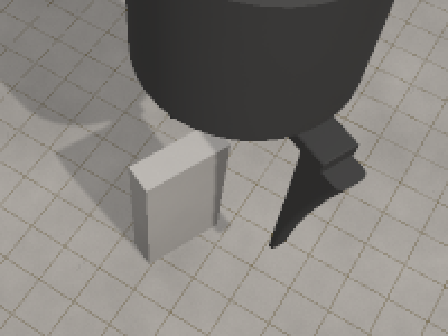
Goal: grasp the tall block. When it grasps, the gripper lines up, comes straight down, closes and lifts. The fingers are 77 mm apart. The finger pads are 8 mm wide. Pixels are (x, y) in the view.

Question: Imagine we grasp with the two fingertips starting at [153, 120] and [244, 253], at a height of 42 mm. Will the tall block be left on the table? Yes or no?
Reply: No
